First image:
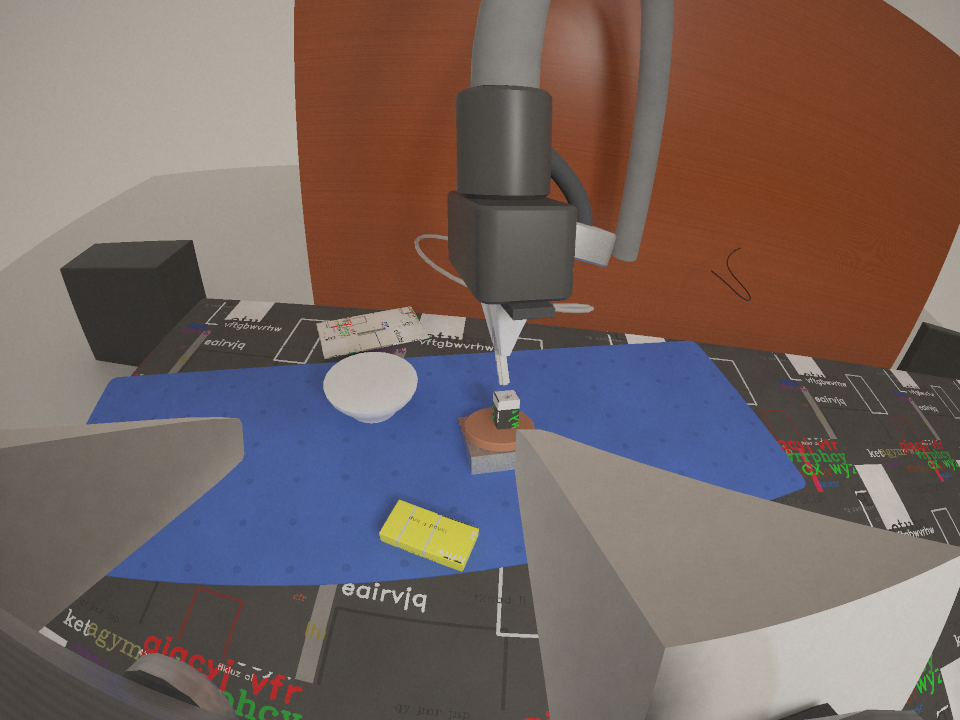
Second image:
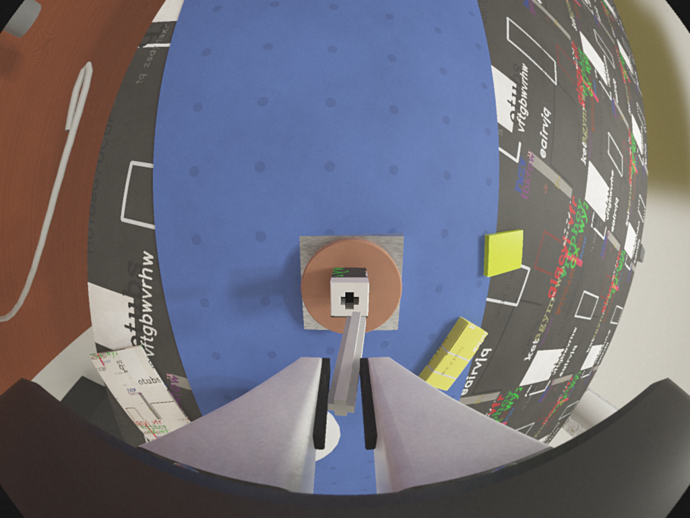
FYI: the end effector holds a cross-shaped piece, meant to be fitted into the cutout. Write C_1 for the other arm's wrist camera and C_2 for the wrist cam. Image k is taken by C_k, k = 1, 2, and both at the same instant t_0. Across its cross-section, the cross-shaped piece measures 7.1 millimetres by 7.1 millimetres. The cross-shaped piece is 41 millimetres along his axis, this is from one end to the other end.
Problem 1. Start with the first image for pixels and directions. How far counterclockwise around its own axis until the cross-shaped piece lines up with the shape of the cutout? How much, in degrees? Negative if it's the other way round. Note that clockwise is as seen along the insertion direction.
0
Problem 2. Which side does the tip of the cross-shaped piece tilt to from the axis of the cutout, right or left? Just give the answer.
Right
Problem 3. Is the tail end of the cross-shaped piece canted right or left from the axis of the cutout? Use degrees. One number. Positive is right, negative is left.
-10
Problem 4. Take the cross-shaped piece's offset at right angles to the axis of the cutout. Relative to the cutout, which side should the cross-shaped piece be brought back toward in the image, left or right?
Right
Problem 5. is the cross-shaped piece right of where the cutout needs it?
no
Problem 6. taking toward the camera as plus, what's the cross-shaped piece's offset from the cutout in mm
+3 mm
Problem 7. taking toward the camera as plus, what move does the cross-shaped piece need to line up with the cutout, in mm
-3 mm
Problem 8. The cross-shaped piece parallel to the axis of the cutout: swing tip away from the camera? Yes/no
Yes
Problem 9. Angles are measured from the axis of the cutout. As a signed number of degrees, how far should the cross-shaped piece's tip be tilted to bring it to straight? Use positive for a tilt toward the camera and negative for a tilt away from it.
-4°
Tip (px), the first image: (504, 383)
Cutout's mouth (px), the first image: (506, 395)
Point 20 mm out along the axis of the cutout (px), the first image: (507, 370)
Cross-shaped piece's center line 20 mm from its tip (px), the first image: (500, 356)
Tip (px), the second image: (356, 319)
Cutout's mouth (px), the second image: (349, 300)
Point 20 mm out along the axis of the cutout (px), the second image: (349, 323)
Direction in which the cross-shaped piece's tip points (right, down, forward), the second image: [0.14, -0.36, 0.92]
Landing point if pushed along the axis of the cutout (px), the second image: (355, 306)
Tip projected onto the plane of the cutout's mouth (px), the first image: (503, 397)
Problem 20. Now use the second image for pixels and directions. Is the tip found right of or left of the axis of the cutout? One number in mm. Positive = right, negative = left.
3
